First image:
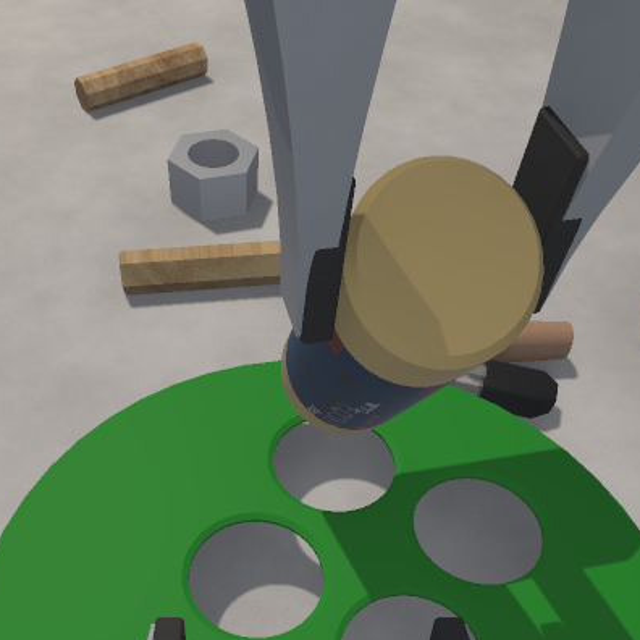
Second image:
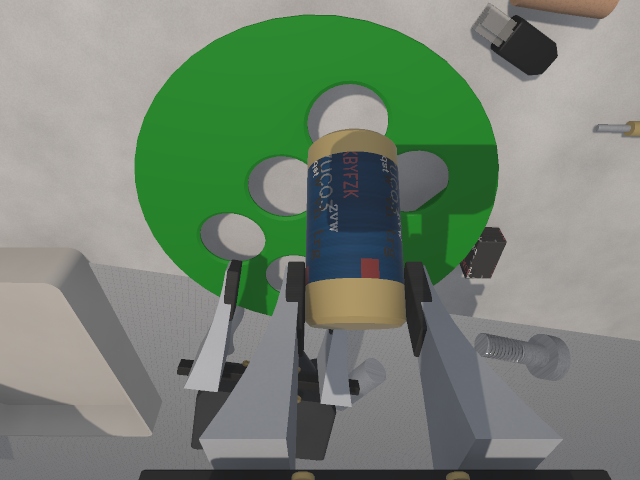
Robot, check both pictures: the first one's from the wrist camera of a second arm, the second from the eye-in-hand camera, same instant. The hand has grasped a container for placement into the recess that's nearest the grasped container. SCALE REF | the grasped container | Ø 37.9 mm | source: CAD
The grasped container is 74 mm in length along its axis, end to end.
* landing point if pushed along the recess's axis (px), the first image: (329, 448)
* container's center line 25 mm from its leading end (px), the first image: (369, 344)
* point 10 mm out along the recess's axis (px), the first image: (338, 438)
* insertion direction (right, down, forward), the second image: [0.00, -0.65, 0.76]
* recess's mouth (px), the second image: (347, 126)
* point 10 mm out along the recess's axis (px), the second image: (349, 135)
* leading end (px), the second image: (352, 150)
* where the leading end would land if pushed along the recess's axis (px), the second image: (347, 117)
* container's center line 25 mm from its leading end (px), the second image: (352, 204)
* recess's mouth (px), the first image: (334, 459)
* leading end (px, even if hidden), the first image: (344, 370)

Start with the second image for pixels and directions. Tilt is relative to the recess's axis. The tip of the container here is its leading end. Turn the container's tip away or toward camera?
away

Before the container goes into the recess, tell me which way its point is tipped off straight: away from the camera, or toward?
Toward

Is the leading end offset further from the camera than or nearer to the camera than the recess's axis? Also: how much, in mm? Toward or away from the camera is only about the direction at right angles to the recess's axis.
5 mm nearer

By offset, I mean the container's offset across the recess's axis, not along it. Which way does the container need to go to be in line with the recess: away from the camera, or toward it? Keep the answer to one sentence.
It needs to go away from the camera.

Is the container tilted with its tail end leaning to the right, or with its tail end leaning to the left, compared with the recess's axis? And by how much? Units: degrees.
6° left

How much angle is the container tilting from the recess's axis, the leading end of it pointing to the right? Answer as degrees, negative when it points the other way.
+6

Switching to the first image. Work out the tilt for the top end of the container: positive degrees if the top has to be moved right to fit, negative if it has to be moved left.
-12°

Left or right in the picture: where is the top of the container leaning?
Right
